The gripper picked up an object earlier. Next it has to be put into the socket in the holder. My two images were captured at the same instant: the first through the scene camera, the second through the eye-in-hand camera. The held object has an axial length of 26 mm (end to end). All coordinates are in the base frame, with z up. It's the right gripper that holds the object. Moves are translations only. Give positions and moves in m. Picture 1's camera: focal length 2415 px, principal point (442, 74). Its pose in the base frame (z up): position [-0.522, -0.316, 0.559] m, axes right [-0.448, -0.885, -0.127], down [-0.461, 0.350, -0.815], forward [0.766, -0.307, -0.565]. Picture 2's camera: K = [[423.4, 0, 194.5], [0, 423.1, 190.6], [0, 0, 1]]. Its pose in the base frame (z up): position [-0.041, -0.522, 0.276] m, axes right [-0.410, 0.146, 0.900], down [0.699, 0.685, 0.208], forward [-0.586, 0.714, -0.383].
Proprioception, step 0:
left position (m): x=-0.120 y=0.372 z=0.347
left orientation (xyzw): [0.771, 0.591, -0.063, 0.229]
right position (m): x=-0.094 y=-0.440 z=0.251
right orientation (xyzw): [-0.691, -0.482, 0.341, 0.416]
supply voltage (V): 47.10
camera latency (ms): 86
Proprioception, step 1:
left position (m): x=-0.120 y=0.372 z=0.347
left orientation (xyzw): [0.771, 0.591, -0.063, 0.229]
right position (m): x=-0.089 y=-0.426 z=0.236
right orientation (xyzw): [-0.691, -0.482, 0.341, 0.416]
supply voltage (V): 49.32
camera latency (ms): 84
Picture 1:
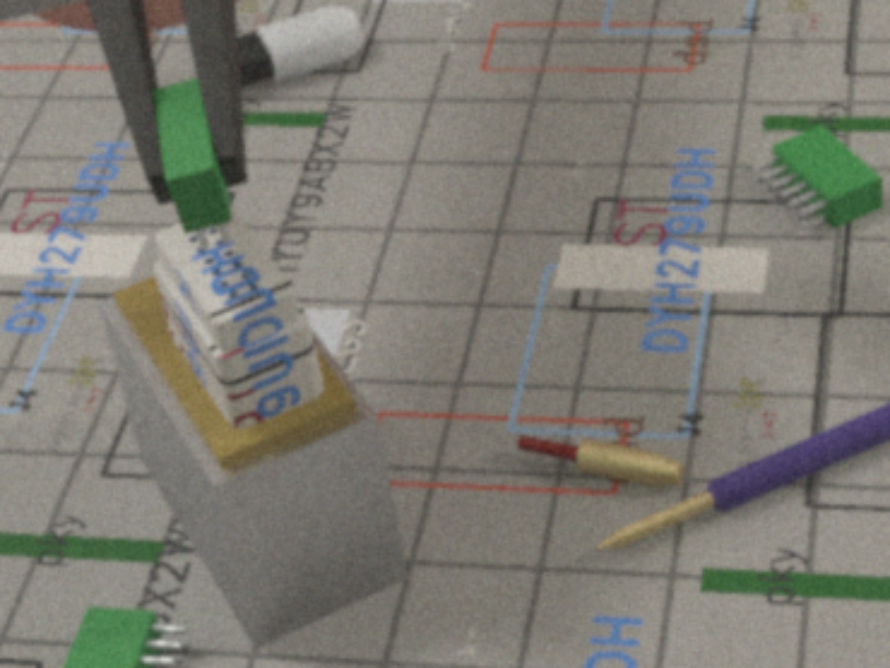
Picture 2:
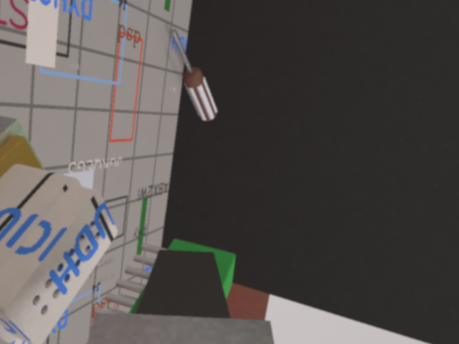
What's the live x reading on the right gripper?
-0.089 m

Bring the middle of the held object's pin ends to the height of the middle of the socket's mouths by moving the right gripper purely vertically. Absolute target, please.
x=-0.089 y=-0.426 z=0.219
